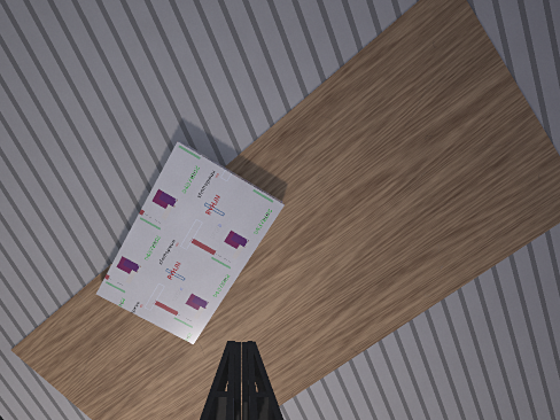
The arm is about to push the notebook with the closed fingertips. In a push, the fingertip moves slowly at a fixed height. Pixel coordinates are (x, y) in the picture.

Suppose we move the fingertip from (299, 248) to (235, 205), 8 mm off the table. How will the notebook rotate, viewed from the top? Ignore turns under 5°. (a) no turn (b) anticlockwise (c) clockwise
b
